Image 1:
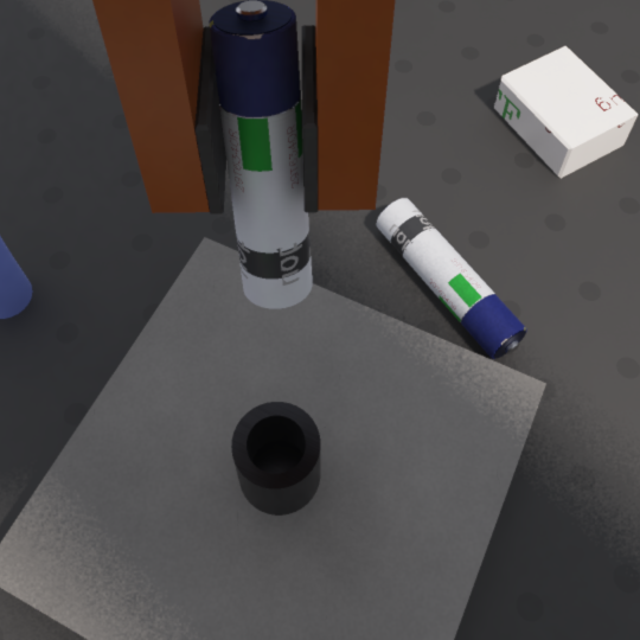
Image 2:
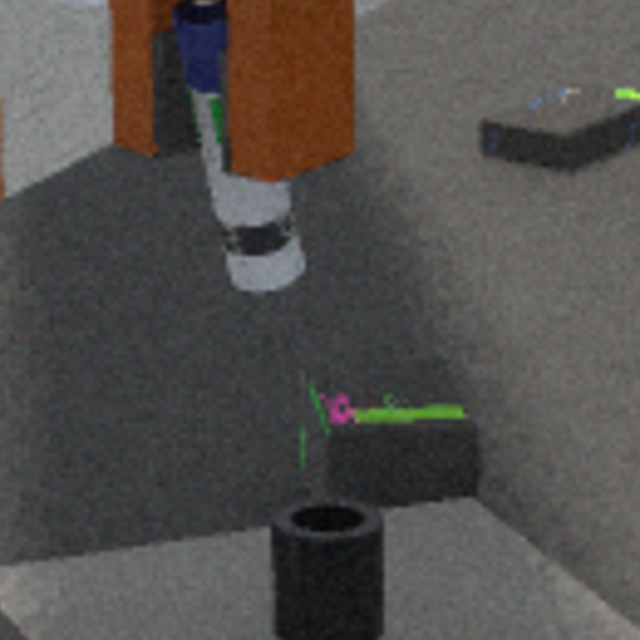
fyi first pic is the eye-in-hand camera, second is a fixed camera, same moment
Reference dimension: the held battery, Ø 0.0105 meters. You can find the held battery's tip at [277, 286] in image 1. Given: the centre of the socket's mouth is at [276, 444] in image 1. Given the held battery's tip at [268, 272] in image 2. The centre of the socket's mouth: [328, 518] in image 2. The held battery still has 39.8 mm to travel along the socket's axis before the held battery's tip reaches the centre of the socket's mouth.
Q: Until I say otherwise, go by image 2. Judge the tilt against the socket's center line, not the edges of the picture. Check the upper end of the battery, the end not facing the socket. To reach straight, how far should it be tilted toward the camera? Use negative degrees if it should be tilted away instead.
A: -15°
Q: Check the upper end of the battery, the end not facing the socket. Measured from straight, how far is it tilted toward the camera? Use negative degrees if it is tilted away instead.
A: 15°
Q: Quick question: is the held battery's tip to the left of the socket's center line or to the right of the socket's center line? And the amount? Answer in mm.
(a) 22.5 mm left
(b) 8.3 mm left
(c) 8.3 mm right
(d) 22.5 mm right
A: b
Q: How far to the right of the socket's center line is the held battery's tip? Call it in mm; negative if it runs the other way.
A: -8.3
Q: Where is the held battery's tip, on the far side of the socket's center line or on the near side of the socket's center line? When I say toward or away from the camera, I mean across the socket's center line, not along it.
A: near side
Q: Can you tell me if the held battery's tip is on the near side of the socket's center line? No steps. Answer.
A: yes
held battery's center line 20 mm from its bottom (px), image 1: [267, 179]
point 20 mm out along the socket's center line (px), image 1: [271, 402]
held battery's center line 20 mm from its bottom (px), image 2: [241, 153]
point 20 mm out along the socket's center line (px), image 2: [327, 388]
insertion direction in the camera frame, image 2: [0.03, 0.95, 0.32]
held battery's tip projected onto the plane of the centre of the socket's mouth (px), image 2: [270, 535]
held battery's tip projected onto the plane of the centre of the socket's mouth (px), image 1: [286, 388]
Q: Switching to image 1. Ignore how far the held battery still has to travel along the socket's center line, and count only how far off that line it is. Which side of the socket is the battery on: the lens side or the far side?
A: the far side
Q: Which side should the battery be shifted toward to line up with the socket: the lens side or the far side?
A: the lens side
